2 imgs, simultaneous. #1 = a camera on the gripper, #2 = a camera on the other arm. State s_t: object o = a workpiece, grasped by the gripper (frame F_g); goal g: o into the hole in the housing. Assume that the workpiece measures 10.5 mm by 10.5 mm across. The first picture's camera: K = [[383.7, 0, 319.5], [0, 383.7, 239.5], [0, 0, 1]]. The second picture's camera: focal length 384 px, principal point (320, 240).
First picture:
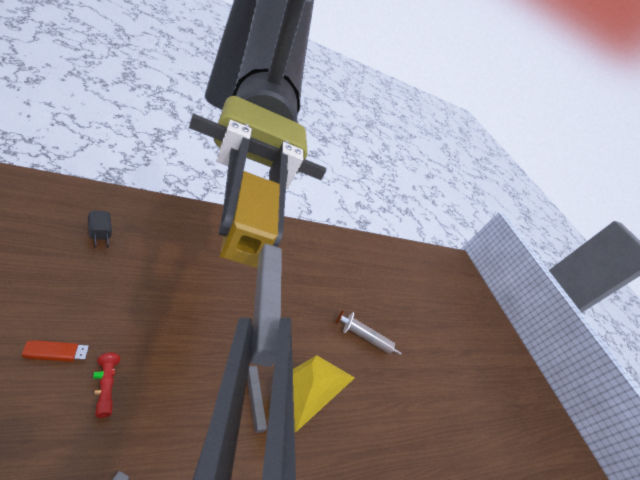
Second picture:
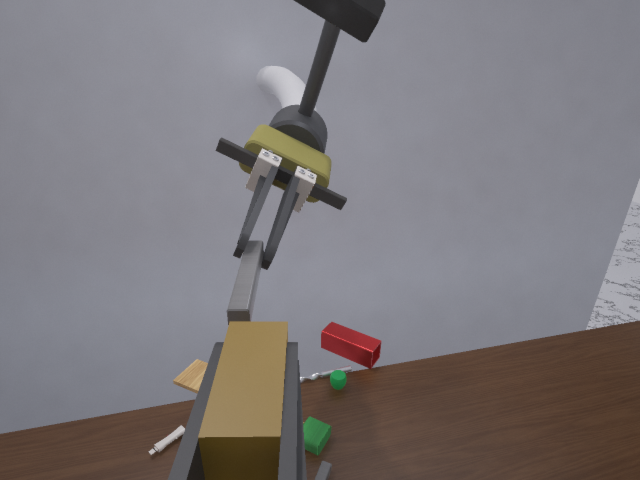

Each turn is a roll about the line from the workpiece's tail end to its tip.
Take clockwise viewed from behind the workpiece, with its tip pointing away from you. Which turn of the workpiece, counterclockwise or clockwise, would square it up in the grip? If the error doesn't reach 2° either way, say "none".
counterclockwise
